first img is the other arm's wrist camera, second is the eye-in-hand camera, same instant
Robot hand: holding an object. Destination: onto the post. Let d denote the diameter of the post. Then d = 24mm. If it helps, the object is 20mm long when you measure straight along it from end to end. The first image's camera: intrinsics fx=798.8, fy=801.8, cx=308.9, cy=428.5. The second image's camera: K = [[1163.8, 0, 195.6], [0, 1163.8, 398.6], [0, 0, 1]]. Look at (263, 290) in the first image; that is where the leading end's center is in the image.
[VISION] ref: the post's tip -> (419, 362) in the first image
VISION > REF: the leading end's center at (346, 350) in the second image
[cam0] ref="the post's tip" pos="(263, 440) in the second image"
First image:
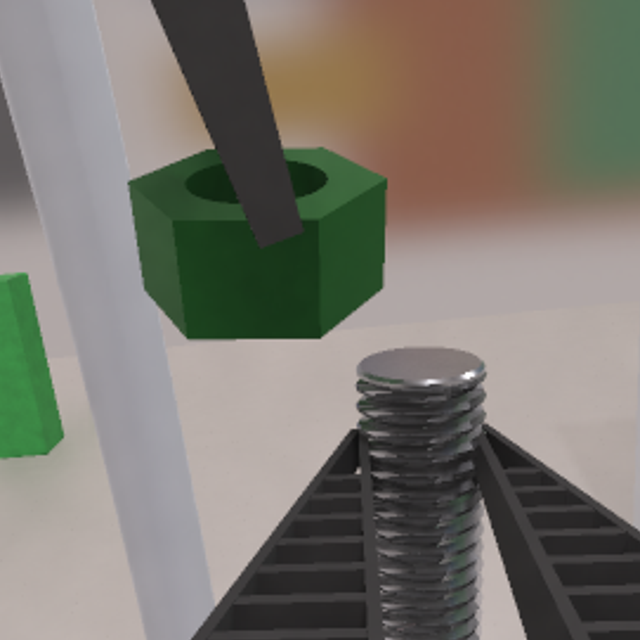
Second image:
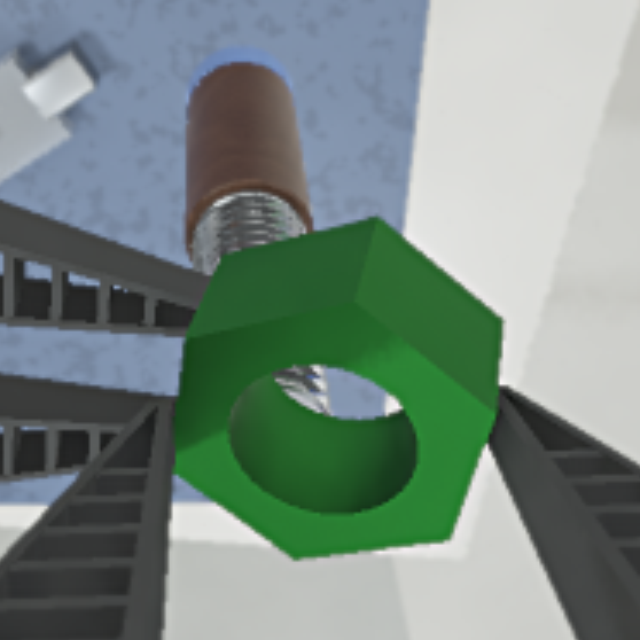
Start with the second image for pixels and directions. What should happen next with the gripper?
Swing the object's rear end 14° right, pivoting on its leading end. Move the object 14 mm left and 25 mm farther from the camera. Then guide it straight on.
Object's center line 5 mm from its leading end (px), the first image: (261, 265)
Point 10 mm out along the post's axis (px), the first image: (419, 307)
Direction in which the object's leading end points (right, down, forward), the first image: [0.02, 0.82, 0.57]
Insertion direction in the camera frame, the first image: [0.06, 0.94, 0.35]
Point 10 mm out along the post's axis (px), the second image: (265, 481)
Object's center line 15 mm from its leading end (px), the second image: (328, 417)
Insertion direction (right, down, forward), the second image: [0.00, -0.61, 0.79]
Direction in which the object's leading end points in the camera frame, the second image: [0.25, -0.61, 0.75]
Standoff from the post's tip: 13 mm
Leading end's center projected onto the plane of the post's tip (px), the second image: (337, 299)
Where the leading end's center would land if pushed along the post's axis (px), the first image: (268, 358)
